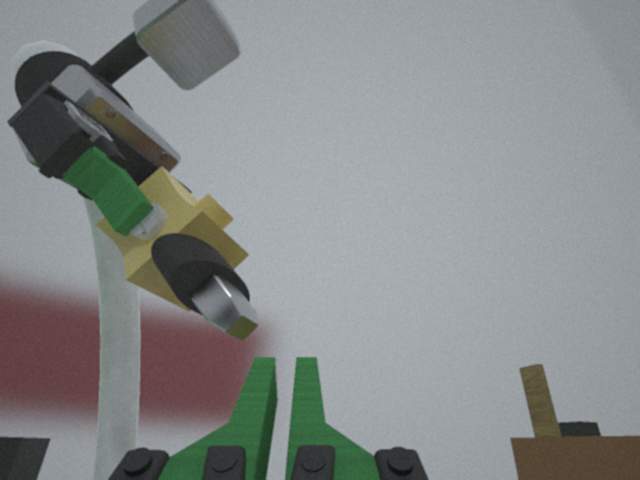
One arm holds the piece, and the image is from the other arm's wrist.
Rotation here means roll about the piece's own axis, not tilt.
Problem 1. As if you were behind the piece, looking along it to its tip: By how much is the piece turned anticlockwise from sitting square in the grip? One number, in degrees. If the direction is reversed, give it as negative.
6
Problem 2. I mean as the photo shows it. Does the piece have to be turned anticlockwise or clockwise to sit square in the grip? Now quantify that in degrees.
Anticlockwise, 6°
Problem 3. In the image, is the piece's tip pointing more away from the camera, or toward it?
Toward
